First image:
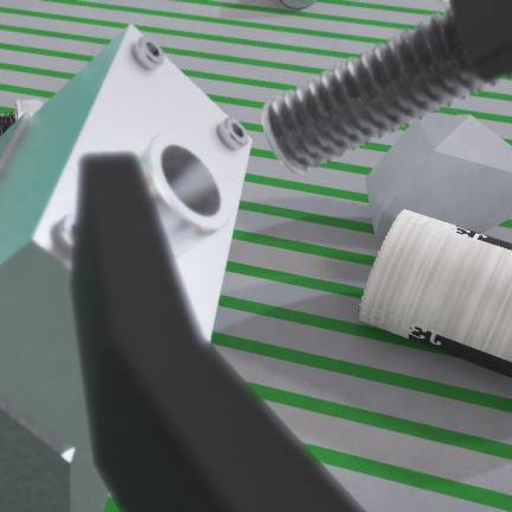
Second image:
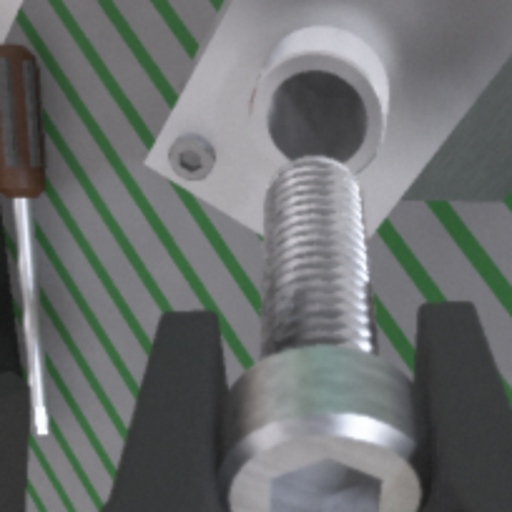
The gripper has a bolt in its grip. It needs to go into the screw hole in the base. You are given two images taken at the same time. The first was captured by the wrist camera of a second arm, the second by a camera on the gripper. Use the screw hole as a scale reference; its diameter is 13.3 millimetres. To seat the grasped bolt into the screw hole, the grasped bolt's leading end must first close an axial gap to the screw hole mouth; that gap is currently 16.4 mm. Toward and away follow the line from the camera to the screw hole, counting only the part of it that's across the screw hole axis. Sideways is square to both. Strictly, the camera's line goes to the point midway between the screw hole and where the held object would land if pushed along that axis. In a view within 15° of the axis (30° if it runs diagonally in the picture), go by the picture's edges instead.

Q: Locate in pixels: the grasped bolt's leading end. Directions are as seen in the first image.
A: [283, 138]
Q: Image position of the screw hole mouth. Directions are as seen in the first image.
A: [191, 180]
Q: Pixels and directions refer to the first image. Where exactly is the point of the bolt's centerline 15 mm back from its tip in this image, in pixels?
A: [380, 90]
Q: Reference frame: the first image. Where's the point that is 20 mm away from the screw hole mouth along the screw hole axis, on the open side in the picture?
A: [292, 106]
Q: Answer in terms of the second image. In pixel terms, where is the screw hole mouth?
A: [317, 121]
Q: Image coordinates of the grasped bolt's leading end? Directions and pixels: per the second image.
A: [313, 198]
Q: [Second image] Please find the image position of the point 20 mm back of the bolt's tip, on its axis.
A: [317, 303]
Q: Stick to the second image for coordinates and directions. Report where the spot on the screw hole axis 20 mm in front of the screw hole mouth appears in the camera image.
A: [300, 189]
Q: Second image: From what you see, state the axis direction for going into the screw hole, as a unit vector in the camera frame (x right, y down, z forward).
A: [0.07, -0.65, 0.76]
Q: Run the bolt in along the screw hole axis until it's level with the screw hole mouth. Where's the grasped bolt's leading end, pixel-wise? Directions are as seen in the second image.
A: [325, 142]
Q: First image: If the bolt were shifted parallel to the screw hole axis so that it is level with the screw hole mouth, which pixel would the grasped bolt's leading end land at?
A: [200, 196]
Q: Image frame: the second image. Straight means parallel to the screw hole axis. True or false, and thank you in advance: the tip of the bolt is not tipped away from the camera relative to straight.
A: True
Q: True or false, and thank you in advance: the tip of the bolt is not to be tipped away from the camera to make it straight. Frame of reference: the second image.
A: False
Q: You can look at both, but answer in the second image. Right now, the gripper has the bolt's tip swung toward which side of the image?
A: Left
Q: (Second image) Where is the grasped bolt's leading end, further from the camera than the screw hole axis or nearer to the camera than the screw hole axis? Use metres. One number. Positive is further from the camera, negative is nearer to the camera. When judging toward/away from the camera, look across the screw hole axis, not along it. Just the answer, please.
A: 0.0025
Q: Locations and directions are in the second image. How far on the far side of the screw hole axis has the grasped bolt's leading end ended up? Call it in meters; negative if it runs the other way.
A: 0.0025
